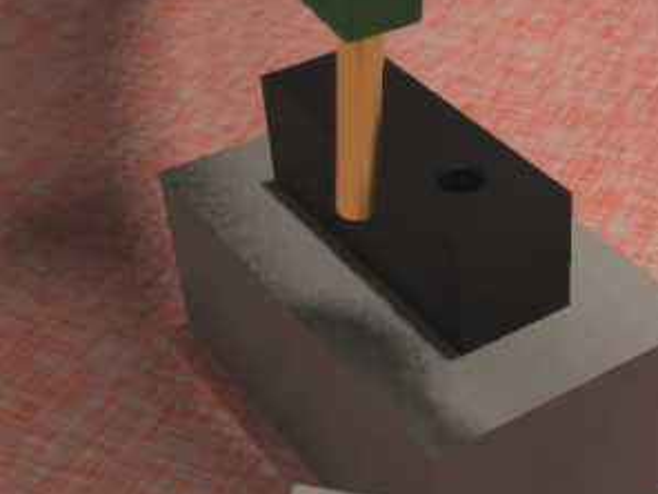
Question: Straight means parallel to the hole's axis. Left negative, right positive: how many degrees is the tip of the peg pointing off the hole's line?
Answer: -5.4°
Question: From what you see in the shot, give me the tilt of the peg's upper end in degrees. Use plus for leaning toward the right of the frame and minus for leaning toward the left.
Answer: 5.4°
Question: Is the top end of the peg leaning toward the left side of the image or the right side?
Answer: Right side
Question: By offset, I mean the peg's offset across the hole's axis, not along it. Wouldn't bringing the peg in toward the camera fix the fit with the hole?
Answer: No
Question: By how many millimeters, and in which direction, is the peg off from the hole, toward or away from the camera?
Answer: 12.3 mm toward the camera
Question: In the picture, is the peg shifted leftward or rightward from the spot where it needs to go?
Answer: It's shifted leftward.
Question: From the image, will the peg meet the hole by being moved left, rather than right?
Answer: No
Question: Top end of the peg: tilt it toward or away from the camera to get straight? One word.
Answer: away
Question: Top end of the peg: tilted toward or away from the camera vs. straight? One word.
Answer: toward
